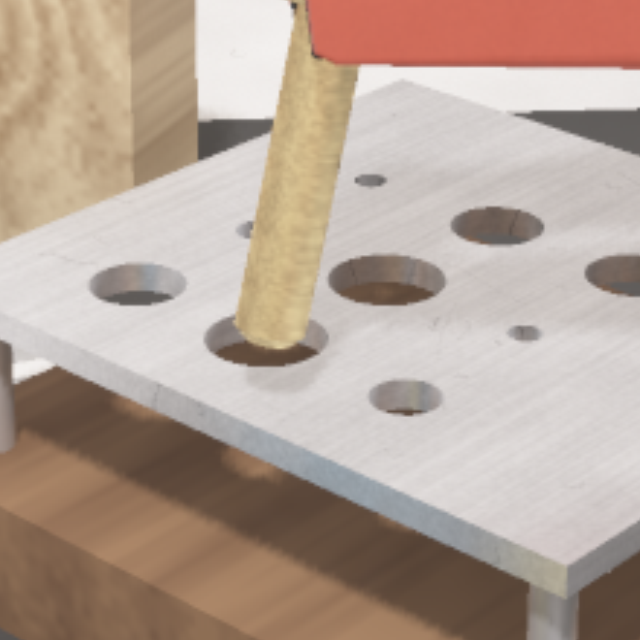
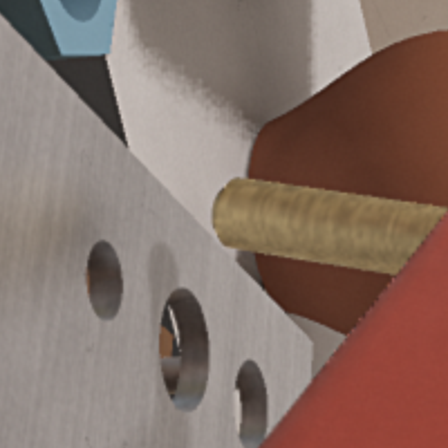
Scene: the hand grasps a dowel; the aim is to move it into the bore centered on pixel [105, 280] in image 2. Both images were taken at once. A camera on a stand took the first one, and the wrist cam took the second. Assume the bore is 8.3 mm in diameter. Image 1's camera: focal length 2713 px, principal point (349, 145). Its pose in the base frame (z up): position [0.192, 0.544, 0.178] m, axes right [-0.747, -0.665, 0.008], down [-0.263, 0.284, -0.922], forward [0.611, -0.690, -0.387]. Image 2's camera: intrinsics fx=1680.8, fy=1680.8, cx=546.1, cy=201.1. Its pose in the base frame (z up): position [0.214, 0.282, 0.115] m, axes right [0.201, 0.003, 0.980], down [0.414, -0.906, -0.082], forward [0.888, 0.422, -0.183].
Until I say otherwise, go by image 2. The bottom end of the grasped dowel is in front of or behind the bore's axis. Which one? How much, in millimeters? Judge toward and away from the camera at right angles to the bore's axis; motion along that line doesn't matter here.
13.6 mm behind
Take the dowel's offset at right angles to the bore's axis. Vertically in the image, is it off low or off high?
High
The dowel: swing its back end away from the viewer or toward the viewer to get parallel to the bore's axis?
away
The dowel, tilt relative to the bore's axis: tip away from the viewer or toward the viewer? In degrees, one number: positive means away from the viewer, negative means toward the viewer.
8
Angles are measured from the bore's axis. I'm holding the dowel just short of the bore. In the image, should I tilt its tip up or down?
Down
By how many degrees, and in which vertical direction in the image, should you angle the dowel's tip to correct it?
12° down
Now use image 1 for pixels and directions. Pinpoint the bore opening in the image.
(405, 397)
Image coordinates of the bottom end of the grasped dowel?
(267, 340)
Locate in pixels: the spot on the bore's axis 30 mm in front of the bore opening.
(410, 140)
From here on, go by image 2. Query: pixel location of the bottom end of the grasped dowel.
(223, 211)
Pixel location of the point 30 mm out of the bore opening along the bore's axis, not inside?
(391, 258)
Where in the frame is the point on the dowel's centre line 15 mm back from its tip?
(349, 230)
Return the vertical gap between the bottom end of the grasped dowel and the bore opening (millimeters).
7.8
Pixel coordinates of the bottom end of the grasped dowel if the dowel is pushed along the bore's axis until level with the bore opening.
(155, 216)
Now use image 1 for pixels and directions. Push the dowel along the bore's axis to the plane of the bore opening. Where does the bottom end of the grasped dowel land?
(268, 405)
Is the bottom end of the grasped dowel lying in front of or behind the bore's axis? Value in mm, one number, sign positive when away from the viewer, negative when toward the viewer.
-2.1
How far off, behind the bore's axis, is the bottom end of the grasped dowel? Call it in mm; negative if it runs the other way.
-2.1
